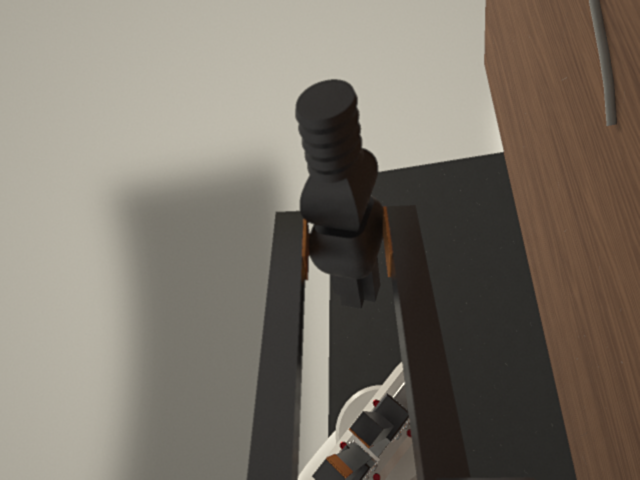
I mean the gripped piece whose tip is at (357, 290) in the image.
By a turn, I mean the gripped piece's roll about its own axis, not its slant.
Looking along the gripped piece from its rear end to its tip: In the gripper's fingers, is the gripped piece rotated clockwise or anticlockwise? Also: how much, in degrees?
19 degrees clockwise
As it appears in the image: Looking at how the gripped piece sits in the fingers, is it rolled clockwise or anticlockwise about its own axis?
clockwise
